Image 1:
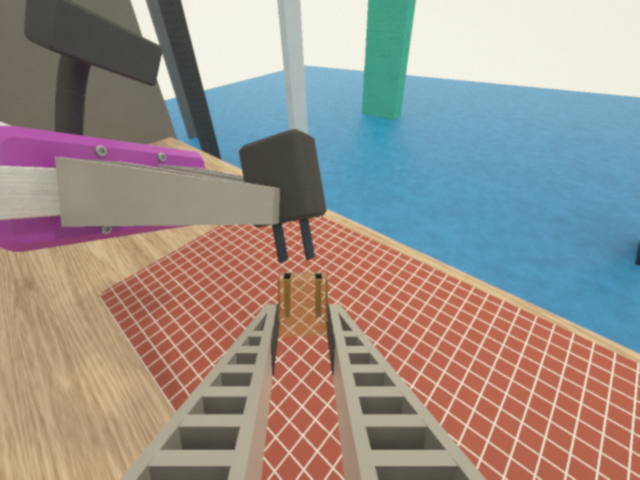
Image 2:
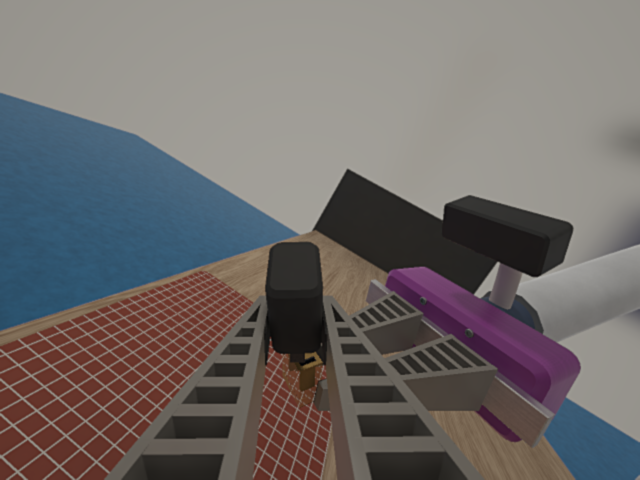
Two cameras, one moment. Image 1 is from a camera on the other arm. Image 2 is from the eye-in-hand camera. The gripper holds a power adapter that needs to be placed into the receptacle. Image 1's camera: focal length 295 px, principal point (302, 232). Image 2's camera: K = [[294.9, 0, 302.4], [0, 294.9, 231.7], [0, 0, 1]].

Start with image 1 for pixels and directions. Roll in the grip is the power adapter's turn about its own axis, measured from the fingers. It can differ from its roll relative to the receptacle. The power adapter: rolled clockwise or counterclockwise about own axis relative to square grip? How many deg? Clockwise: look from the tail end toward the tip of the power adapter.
0°
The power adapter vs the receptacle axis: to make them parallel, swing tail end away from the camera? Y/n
No
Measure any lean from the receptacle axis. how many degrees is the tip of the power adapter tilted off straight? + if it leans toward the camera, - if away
+6°
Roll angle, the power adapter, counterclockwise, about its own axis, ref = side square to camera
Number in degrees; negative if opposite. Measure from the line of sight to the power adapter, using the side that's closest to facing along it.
-28
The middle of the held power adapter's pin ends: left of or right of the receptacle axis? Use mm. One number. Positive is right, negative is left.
-2.4
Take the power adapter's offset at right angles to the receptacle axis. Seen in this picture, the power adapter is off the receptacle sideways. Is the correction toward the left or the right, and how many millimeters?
Toward the right, 2.4 mm
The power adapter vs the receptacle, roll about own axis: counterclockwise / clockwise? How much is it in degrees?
25° clockwise
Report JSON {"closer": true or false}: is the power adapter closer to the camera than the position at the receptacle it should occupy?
{"closer": false}
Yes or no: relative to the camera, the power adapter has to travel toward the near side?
Yes
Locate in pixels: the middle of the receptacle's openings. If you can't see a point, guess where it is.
(302, 275)
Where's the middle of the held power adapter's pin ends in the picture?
(296, 260)
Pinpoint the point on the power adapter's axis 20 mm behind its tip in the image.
(288, 213)
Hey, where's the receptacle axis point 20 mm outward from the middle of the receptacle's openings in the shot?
(302, 227)
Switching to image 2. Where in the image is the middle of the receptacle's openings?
(301, 351)
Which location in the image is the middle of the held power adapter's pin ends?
(297, 348)
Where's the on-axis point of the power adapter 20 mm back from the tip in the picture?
(296, 318)
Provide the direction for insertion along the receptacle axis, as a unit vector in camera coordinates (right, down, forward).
[-0.01, 0.92, 0.39]
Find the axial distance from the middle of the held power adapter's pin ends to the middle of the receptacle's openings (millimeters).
5.6
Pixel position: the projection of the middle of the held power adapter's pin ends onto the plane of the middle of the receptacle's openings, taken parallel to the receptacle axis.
(297, 357)
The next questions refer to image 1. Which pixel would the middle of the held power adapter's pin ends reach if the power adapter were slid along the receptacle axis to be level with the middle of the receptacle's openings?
(296, 273)
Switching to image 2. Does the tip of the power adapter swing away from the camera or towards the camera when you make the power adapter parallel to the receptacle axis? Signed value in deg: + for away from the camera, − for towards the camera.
-12
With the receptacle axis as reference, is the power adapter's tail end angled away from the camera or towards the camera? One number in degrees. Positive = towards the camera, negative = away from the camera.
12
